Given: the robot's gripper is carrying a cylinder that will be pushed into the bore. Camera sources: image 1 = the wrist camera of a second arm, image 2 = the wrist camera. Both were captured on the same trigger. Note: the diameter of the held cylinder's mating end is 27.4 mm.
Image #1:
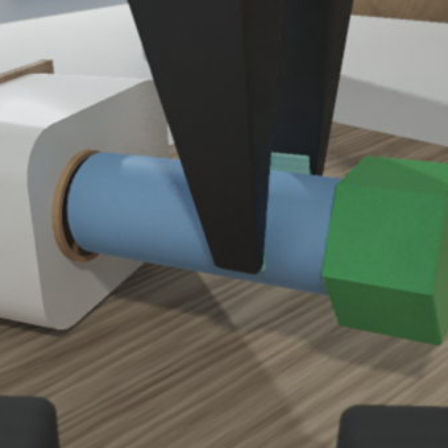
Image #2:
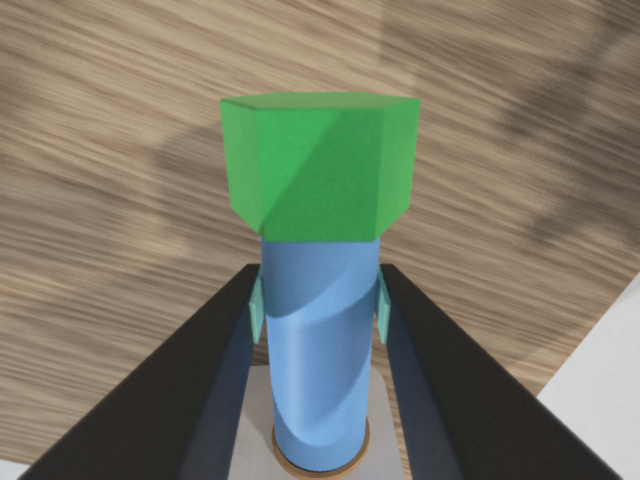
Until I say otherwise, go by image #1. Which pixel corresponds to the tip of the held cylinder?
[93, 201]
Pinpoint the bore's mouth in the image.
[91, 206]
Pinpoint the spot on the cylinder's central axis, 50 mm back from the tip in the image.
[259, 225]
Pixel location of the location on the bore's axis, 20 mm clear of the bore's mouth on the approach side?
[155, 214]
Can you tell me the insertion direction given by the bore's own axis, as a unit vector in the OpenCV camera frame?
[-0.91, -0.08, 0.40]
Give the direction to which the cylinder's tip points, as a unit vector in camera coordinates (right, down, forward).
[-0.88, -0.09, 0.47]
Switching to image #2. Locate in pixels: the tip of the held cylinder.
[319, 431]
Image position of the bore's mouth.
[320, 428]
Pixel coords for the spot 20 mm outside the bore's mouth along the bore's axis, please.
[315, 381]
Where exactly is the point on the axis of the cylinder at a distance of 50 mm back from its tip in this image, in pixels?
[319, 296]
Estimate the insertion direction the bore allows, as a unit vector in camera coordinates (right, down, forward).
[0.07, 0.90, 0.42]
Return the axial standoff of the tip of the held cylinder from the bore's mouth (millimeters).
1.0 mm
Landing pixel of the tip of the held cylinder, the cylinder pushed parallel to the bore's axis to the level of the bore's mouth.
[320, 433]
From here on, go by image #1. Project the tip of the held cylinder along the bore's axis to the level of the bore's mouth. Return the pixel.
[90, 200]
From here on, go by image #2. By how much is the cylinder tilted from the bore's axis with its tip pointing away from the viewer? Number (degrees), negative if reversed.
1.2
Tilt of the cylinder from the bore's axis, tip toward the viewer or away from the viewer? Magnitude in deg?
Away, 1.2°
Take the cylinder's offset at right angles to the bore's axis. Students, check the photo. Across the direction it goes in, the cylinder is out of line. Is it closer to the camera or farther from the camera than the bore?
Closer
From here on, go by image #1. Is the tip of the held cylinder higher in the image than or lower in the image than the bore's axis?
Higher
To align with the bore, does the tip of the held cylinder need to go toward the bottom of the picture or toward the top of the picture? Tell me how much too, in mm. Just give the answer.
Down, 1.5 mm
